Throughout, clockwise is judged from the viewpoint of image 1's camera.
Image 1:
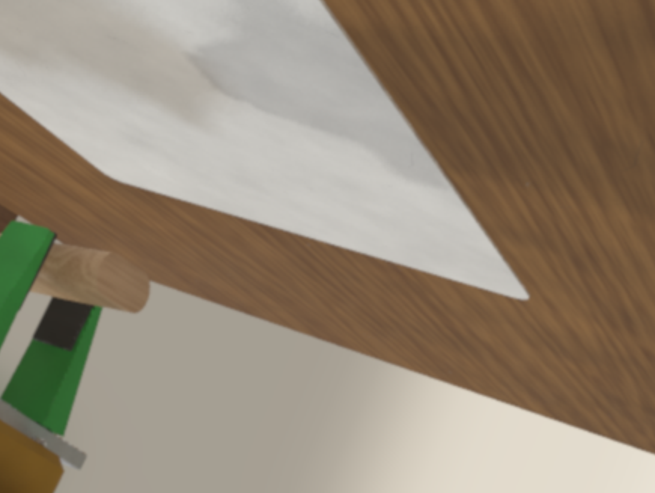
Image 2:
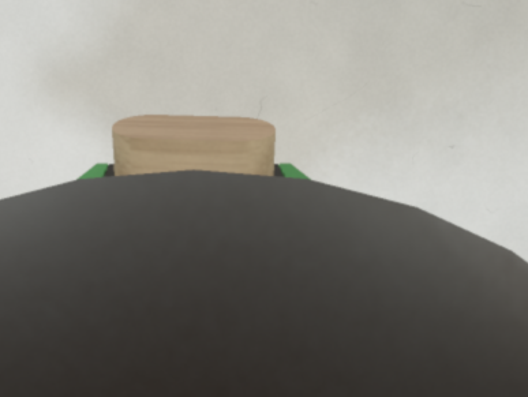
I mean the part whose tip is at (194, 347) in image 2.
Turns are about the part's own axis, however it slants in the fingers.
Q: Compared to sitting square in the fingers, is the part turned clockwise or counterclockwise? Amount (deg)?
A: counterclockwise, 6°
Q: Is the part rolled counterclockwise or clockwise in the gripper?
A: counterclockwise
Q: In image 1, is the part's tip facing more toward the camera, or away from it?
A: toward
